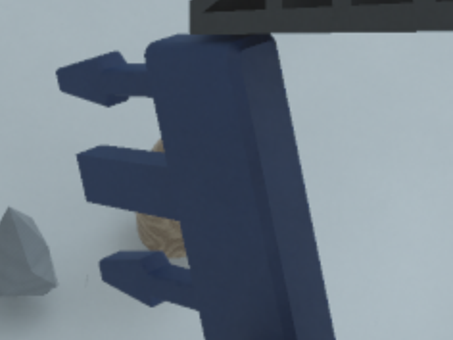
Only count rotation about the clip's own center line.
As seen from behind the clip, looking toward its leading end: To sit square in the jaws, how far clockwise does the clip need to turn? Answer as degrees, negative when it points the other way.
12

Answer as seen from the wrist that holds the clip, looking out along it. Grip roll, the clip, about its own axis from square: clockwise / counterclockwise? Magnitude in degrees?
counterclockwise, 12°

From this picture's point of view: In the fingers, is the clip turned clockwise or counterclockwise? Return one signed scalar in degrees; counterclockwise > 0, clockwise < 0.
12
